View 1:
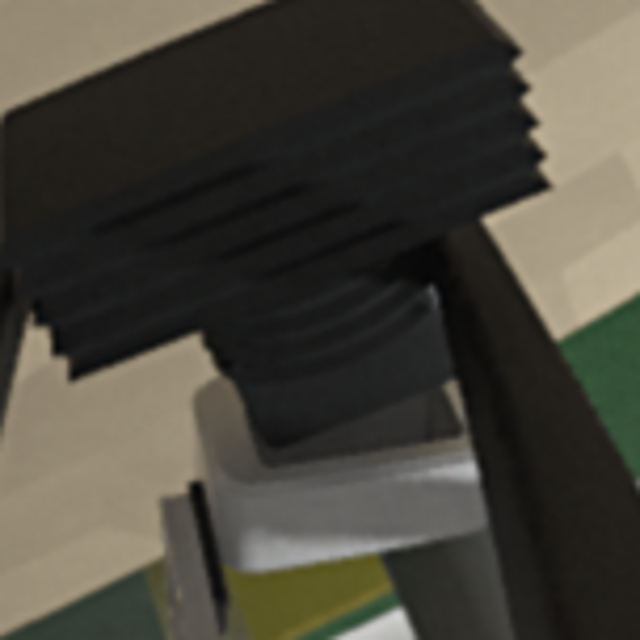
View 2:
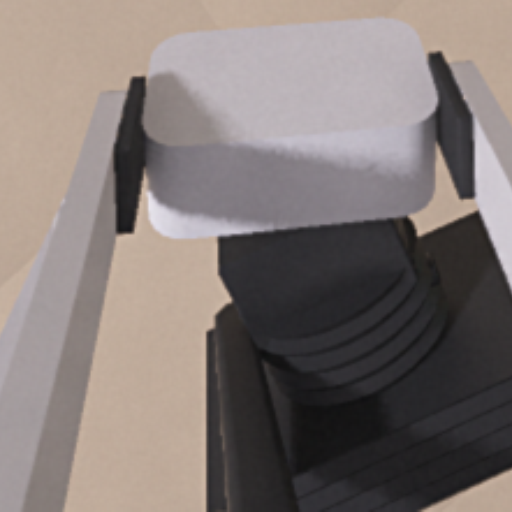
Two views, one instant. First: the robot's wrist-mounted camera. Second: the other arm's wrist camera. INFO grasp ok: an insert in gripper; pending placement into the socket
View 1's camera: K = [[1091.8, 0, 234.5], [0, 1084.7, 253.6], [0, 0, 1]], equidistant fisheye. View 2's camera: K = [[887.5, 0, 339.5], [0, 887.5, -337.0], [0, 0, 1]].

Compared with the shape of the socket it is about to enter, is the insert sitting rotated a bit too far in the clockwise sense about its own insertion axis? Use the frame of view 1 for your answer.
Yes
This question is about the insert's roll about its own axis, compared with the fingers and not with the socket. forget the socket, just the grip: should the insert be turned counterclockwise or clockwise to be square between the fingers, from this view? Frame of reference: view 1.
clockwise
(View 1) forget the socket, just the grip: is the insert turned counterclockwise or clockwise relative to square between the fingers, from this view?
counterclockwise
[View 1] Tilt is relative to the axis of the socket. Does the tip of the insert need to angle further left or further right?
Further left
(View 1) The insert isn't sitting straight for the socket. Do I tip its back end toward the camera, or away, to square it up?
Away
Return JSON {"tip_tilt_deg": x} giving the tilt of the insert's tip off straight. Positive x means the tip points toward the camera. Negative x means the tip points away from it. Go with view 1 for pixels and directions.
{"tip_tilt_deg": -8}
